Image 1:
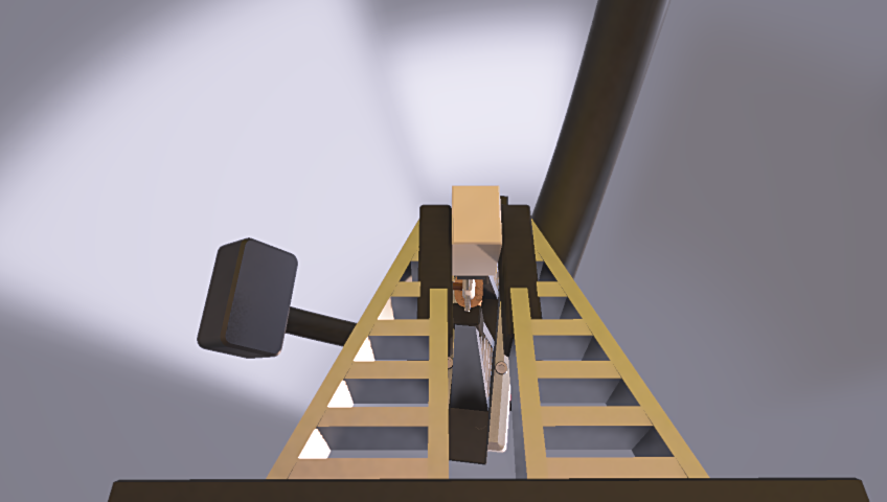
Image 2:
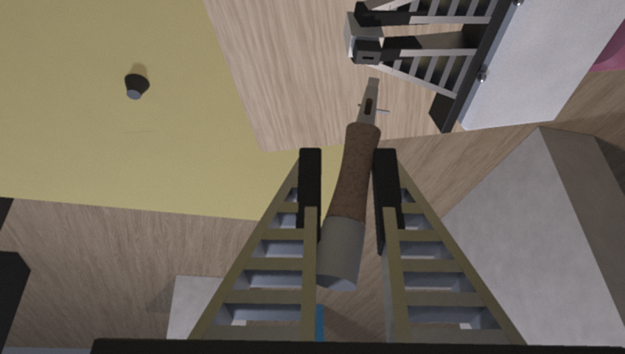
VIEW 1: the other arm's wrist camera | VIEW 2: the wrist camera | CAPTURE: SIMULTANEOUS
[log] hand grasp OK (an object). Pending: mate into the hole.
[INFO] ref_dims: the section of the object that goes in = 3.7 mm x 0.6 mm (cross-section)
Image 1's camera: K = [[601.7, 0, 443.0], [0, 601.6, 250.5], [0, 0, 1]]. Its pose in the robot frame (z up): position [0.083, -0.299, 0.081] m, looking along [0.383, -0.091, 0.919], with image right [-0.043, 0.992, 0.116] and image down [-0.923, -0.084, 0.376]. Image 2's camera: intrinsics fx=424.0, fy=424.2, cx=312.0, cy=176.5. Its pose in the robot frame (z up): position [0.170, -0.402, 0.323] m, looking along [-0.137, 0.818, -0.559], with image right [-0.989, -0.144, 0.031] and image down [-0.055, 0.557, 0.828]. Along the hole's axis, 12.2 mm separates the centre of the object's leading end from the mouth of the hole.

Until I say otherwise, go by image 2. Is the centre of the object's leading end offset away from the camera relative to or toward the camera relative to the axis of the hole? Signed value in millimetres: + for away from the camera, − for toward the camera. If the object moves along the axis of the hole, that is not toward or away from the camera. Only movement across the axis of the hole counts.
0
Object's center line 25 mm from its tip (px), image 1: (468, 288)
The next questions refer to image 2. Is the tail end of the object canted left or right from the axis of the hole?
Left
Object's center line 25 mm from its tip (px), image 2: (363, 130)
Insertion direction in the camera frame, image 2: [-0.05, -0.76, 0.65]
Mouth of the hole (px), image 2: (368, 58)
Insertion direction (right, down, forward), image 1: [0.00, -0.38, -0.92]
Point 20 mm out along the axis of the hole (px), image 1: (466, 289)
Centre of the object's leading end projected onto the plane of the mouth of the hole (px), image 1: (469, 262)
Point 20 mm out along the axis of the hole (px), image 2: (376, 93)
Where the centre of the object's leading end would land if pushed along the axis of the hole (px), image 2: (369, 57)
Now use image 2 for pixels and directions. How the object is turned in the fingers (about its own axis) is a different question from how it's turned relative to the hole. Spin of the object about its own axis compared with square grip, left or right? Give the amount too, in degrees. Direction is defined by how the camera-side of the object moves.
3° right
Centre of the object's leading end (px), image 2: (374, 78)
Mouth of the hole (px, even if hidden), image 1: (470, 260)
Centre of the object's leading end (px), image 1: (467, 281)
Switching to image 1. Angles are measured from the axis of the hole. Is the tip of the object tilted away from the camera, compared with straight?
No
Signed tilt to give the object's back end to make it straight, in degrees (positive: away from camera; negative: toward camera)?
-15°
